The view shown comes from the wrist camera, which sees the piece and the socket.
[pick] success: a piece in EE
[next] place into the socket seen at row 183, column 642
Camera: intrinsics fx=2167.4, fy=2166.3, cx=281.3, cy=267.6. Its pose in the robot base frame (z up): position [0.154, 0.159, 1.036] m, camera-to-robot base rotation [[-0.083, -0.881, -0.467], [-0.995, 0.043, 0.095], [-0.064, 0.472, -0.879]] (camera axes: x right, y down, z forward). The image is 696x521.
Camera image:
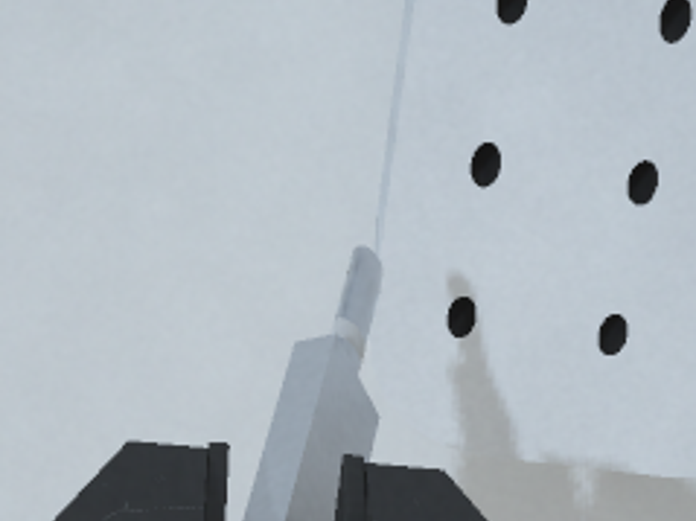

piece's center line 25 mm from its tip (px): (308, 489)

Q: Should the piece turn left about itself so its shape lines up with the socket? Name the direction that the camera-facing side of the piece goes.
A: no

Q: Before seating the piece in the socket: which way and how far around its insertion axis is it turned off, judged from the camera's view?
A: counterclockwise 28°
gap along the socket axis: 26.0 mm

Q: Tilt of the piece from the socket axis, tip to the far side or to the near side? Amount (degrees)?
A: near side, 10 degrees

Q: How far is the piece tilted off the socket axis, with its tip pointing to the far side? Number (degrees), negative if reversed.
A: -10
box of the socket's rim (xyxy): [627, 160, 658, 205]
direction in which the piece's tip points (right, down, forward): [0.19, -0.63, 0.76]

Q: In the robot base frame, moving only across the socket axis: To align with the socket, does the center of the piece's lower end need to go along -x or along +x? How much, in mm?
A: -x, 6.9 mm

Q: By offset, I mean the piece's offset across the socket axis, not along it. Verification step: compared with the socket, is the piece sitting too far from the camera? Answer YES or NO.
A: NO

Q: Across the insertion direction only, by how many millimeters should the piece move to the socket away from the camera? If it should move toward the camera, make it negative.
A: +7.6 mm
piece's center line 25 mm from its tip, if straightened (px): (357, 437)

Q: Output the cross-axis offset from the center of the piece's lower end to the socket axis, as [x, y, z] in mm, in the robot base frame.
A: [-6.9, -23.2, 0.0]

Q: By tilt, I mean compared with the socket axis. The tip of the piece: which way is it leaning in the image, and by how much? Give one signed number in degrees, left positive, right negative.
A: -9°

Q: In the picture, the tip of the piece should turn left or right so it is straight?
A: left

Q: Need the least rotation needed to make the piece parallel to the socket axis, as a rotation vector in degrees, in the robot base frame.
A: [9, 11, 0]

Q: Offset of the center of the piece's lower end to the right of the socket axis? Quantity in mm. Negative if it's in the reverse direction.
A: -23.0

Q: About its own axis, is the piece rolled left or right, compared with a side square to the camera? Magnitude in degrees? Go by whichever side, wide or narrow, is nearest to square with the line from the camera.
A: left, 34 degrees
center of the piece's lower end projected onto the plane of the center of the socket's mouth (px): (376, 125)
